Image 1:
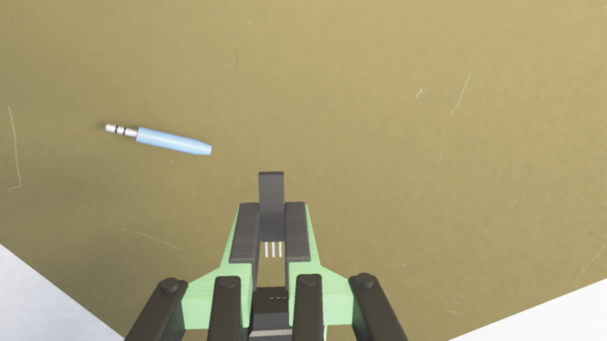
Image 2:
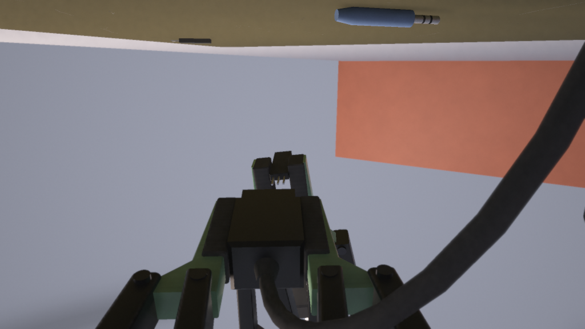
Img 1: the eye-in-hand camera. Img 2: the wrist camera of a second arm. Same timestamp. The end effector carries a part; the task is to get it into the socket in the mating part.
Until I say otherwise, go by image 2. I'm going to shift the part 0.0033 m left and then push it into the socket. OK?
No. Swing the part's tail end 5.0° left, pivoting on its tip. Twist it 7.0° counterclockwise, as seen from its tail end. Then make that move, and slide it straight in.

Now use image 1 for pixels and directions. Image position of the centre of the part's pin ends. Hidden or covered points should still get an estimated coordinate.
(273, 256)

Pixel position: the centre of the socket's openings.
(278, 299)

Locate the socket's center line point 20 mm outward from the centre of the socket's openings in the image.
(282, 257)

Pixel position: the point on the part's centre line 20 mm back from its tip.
(272, 209)

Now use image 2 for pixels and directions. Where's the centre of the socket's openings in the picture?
(269, 206)

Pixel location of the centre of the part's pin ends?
(277, 184)

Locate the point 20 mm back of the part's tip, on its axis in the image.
(281, 165)

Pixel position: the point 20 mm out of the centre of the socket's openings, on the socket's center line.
(270, 184)

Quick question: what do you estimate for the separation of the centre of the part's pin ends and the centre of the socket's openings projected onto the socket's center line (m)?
0.0206

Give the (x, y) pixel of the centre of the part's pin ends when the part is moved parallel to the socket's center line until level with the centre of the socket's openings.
(277, 207)

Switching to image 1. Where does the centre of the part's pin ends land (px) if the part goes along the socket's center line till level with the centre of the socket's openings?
(270, 300)
